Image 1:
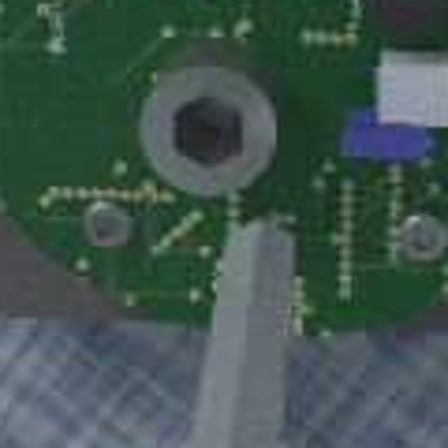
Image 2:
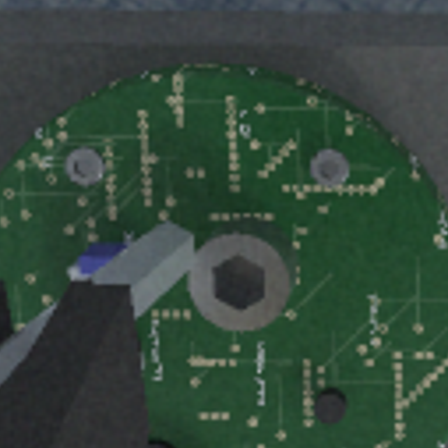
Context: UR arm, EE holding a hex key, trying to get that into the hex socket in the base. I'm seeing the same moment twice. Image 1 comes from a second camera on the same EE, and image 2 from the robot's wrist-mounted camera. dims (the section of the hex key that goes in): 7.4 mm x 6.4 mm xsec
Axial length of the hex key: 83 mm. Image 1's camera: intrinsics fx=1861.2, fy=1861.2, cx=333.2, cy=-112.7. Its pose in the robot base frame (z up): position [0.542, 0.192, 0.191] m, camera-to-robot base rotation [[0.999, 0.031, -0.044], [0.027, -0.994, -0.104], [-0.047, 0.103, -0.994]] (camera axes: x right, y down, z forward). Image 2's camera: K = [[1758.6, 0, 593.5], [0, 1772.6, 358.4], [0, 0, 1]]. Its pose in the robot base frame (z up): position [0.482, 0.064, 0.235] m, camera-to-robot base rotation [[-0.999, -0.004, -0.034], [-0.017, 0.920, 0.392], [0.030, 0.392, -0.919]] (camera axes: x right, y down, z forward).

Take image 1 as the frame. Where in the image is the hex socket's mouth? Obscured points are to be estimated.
(207, 131)
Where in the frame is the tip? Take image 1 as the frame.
(261, 252)
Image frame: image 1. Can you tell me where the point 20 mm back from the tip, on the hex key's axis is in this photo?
(247, 356)
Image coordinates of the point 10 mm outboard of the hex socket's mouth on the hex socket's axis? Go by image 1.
(195, 166)
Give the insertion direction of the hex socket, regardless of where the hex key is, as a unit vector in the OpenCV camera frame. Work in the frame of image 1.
[0.05, -0.20, 0.98]
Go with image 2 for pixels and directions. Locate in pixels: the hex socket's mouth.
(238, 282)
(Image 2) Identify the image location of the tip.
(170, 248)
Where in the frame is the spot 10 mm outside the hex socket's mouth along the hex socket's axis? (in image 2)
(226, 302)
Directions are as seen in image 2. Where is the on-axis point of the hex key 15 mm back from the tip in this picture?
(141, 273)
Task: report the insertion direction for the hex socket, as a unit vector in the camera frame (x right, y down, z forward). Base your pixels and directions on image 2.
[-0.03, -0.30, 0.95]
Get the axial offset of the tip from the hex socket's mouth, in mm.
12
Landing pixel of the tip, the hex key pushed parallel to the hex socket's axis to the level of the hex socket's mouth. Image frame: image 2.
(187, 227)
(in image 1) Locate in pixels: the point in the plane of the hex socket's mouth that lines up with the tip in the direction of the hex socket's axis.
(271, 205)
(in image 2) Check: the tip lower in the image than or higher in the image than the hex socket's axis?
Higher
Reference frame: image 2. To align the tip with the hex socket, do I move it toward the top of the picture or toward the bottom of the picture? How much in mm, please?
8 mm down
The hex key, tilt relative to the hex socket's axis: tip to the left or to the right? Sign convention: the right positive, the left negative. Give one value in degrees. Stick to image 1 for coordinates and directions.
-2
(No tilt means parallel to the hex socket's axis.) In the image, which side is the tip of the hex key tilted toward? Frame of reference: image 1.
Left
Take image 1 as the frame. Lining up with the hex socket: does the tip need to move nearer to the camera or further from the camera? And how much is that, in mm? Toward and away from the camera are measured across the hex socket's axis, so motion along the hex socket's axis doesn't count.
6 mm nearer
